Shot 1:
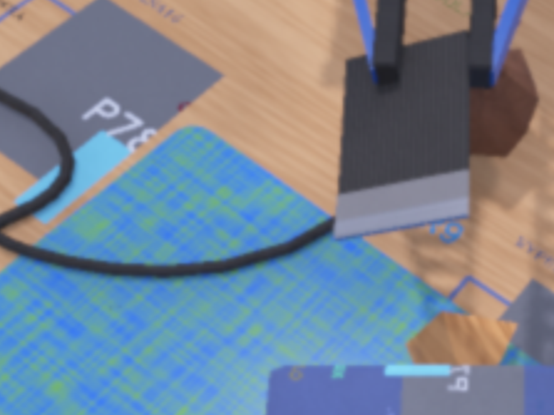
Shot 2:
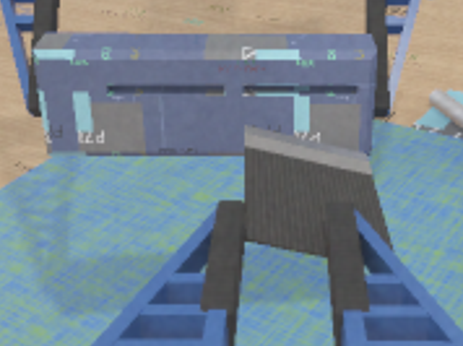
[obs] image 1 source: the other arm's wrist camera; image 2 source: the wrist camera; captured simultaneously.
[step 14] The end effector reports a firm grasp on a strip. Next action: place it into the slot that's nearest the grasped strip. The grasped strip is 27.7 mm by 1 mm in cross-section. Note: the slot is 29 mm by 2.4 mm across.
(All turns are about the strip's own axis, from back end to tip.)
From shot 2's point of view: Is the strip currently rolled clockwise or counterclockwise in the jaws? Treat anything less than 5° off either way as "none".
clockwise

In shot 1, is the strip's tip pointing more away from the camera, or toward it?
toward

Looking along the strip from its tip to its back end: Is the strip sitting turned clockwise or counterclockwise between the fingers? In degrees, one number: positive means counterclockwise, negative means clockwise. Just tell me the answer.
15

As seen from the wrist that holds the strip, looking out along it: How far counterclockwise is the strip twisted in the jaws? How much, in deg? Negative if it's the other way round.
-15

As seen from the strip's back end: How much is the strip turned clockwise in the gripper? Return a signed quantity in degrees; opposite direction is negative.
15
